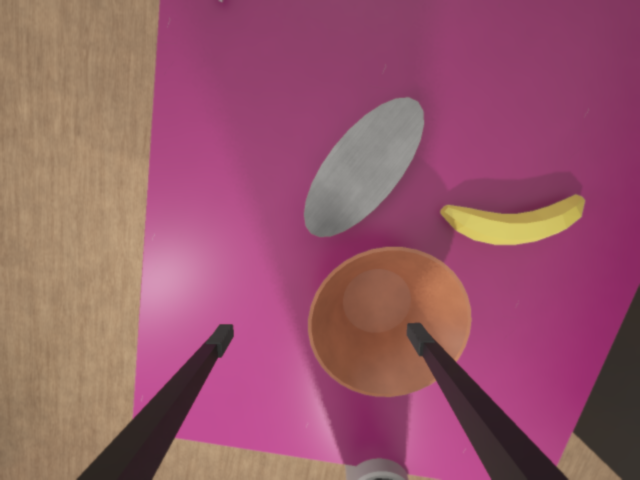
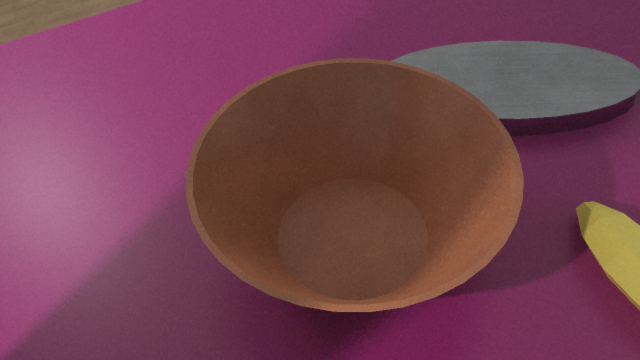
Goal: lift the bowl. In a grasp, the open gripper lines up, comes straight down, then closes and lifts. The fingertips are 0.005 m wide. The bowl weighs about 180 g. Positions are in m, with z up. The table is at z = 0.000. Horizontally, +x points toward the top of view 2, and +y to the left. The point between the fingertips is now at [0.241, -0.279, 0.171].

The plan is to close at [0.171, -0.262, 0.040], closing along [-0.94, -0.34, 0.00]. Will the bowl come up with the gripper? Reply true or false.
false
